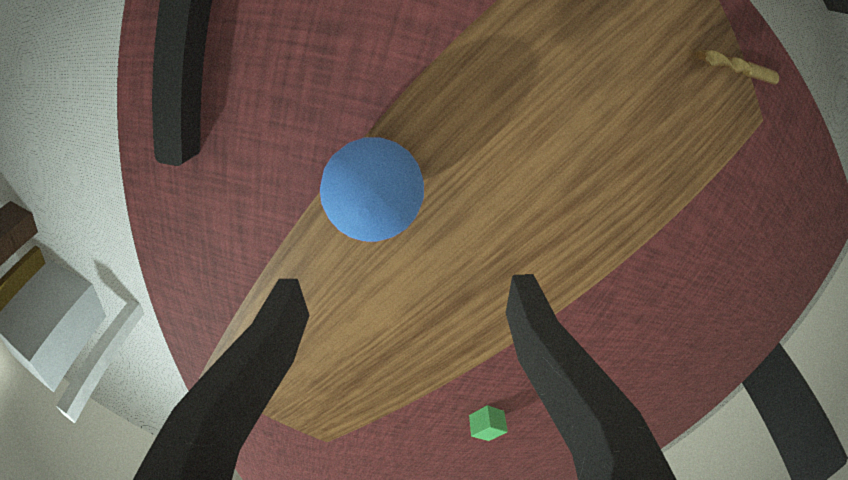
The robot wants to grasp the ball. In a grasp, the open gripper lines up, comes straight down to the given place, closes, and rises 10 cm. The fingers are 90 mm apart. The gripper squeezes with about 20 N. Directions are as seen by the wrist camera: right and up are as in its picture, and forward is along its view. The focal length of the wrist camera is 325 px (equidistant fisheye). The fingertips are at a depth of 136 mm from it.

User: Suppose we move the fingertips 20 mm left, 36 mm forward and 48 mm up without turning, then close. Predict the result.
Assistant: It's held firmly, and lifts cleanly.

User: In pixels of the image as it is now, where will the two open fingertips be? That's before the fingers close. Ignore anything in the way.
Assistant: (294, 201) and (455, 195)
